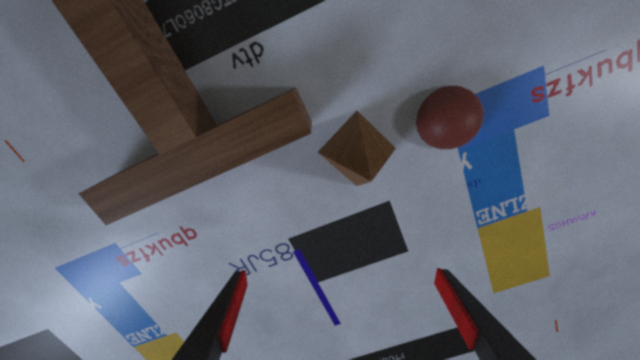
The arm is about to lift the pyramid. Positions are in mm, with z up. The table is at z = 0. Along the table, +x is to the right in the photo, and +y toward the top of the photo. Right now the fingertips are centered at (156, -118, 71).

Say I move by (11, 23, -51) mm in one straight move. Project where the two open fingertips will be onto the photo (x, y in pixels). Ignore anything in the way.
(282, 181) and (424, 180)

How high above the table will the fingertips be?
20 mm

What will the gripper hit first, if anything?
Nothing
